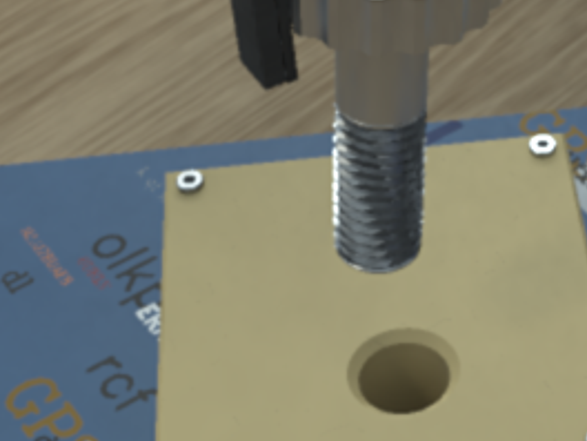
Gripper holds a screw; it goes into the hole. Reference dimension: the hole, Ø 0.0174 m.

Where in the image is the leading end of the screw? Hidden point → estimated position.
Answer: (378, 246)

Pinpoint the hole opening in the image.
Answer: (403, 370)

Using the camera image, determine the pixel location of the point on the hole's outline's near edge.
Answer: (407, 407)

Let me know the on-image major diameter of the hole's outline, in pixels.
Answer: 92 px

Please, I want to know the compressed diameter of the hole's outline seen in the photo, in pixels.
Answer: 71 px

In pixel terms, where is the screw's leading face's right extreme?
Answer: (418, 244)

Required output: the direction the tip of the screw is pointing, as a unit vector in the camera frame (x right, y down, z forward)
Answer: [-0.06, 0.80, 0.60]

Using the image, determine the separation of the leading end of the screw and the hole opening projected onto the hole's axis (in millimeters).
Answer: 29.3 mm

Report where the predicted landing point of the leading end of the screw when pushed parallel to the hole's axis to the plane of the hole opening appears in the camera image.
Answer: (389, 354)

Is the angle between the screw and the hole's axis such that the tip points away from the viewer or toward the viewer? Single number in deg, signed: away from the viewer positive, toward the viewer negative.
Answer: -3

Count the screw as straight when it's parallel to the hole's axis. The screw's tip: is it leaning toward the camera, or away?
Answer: toward

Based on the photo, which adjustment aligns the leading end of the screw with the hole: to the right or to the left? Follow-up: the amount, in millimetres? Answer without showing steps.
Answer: right, 2.3 mm

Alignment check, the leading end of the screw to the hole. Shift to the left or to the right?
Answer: right

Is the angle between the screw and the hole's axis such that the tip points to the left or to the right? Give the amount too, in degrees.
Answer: left, 5 degrees

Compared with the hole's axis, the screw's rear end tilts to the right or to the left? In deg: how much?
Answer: right, 5 degrees

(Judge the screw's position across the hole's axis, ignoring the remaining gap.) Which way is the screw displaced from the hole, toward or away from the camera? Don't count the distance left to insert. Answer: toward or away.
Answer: away

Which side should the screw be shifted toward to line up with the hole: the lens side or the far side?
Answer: the lens side

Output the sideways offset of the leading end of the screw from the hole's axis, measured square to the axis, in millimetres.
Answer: 5.1 mm
